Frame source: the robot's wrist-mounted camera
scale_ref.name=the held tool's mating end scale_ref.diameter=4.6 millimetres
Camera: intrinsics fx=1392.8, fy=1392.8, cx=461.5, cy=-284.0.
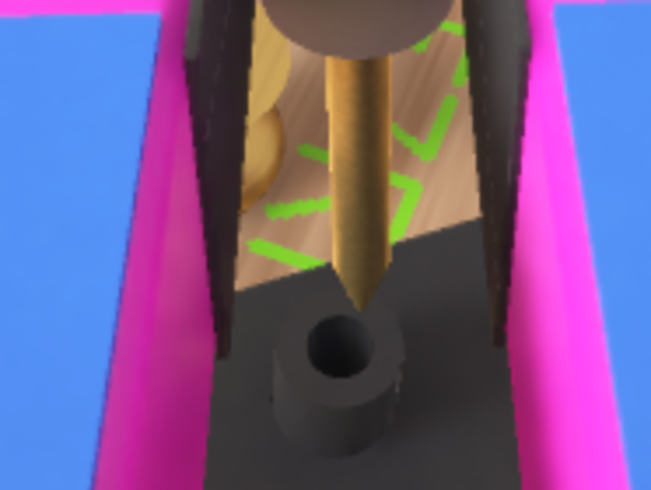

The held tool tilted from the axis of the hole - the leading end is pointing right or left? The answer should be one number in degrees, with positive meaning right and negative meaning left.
4

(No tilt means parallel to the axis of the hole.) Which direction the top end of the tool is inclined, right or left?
It is inclined to the left.

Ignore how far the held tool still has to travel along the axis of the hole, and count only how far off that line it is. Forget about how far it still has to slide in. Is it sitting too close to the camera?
No

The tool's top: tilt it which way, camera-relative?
Away from the camera.

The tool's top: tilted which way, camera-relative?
Toward the camera.

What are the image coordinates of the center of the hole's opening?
(340, 346)

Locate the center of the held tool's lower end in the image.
(361, 308)

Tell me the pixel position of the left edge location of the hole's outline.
(306, 342)

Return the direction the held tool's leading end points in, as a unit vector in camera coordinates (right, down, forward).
[-0.04, 0.82, 0.57]

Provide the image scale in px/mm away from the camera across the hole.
11.4

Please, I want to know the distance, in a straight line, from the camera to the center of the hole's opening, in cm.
12.4 cm

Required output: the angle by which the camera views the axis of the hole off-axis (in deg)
33

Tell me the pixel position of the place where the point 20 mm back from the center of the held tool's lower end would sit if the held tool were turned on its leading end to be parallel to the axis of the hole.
(381, 146)

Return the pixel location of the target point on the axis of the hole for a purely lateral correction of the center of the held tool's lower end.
(341, 336)

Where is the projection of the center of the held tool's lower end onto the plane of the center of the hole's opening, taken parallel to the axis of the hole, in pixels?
(360, 318)
